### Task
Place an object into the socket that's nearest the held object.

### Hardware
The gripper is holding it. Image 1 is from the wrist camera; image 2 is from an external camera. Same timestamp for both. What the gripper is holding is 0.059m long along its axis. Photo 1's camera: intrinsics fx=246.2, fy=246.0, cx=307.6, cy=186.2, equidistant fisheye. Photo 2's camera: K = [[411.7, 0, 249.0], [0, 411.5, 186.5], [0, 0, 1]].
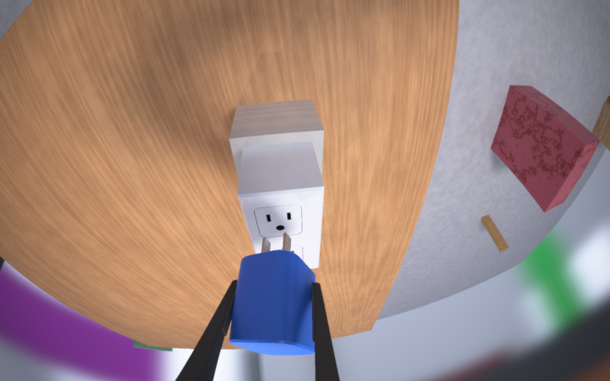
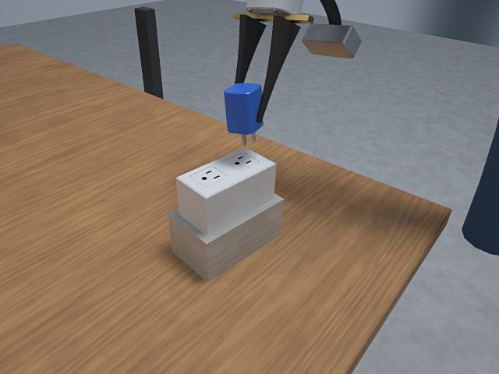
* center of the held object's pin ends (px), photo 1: (281, 242)
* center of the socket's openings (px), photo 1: (279, 222)
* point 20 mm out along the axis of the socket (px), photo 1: (281, 249)
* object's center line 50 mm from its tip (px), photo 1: (275, 330)
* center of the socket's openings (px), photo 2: (241, 161)
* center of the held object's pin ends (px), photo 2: (246, 142)
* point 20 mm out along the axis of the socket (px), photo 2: (241, 145)
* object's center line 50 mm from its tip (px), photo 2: (243, 97)
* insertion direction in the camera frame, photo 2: [-0.02, 0.83, 0.56]
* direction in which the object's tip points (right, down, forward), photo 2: [0.06, 0.88, 0.47]
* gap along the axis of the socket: 20.4 mm
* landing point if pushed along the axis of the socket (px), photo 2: (246, 159)
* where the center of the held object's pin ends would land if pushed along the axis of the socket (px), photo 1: (279, 214)

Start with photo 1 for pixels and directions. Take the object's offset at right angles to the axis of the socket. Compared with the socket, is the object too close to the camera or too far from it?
Too close

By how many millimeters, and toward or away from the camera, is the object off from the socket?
7.4 mm toward the camera.

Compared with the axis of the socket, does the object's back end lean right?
no

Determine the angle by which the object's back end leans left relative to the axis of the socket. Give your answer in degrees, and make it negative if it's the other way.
+8

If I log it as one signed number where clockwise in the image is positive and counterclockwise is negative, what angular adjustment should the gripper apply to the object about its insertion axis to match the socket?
23°

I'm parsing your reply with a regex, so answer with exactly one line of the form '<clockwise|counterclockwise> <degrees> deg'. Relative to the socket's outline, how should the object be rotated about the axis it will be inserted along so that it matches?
clockwise 23 deg
